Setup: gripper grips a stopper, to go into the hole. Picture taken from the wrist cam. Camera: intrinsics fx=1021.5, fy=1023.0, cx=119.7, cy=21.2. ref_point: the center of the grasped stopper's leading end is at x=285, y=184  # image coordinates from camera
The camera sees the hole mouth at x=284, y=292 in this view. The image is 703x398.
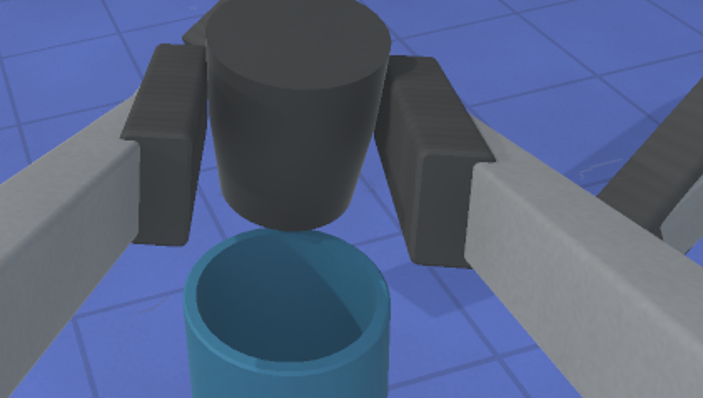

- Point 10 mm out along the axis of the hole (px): x=283, y=238
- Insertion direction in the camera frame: [0.10, 0.87, 0.48]
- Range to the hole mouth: 15.2 cm
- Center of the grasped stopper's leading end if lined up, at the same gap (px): x=284, y=278
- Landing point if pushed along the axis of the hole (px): x=286, y=197
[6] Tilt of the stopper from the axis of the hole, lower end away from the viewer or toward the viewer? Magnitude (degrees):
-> Away, 3.7°
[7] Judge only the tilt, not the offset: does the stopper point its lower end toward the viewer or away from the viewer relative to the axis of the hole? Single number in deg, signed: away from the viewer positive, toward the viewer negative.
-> 3.7
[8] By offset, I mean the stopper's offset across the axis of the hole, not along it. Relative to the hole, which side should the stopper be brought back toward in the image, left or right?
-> Left
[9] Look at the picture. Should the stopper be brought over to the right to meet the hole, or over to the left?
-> left
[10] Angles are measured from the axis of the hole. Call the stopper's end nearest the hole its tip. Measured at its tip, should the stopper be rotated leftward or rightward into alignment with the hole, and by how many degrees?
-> Rightward, 4.5°
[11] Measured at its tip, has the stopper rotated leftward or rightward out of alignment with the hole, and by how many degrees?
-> Leftward, 4.5°
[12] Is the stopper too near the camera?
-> No
